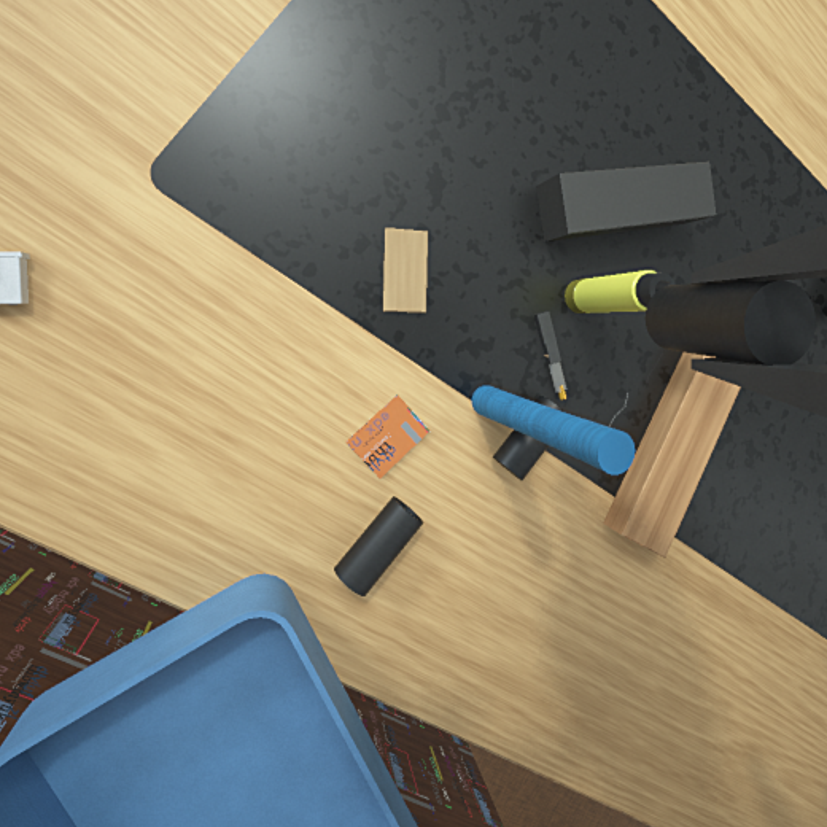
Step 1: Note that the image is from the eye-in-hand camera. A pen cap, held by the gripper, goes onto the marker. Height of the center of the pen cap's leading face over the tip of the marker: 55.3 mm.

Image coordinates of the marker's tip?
(672, 288)

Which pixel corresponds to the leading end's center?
(673, 317)

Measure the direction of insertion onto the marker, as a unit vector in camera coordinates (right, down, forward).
[-0.35, 0.00, 0.94]

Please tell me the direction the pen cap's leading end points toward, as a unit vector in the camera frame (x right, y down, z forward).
[-0.26, -0.04, 0.97]

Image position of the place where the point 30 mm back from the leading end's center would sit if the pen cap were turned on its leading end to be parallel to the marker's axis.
(759, 316)

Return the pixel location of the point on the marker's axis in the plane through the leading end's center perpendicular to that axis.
(789, 278)

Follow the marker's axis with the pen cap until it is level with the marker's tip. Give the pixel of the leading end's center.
(576, 318)

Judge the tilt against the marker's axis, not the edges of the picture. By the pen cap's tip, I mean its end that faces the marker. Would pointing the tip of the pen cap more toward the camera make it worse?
No

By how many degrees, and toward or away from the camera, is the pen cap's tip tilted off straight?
6 degrees, away from the camera.

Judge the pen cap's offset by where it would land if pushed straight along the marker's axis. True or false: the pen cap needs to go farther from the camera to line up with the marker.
True

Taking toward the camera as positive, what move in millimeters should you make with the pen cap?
-45.5 mm

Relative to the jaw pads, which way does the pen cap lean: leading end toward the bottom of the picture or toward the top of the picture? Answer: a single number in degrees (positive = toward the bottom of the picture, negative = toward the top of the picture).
-3

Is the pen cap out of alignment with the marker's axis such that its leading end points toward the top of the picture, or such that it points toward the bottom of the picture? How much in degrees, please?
up, 2°

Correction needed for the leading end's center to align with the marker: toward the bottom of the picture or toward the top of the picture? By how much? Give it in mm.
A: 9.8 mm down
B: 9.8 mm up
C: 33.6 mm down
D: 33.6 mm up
B
